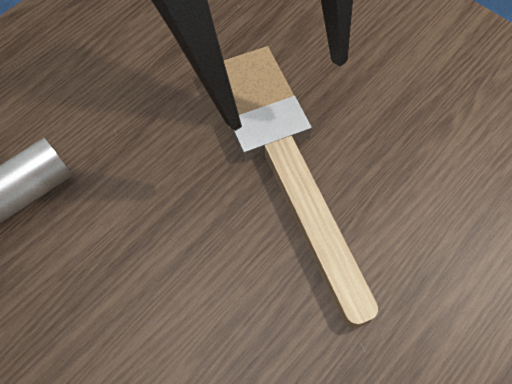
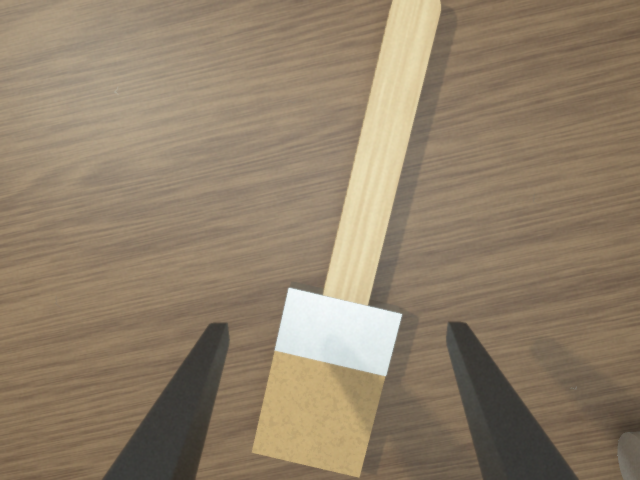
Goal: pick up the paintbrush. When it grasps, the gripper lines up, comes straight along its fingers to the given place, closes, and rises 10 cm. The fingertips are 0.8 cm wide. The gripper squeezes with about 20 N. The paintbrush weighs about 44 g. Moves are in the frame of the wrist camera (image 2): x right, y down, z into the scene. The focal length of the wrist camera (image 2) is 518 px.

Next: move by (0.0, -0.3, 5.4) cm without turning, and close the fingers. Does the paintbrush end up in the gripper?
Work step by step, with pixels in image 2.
Open fingertips: (251, 301) and (412, 300)
Their height above the table: 0.7 cm
Way in: clear.
The fingers overlap it by 0.8 cm from their tips.
Width at the pads: 4.7 cm
Once gripped, the pads press on it about 10° from head-on.
Weight: about 44 g
Center of mass: (347, 286)
The pads can hold that.
Answer: Yes
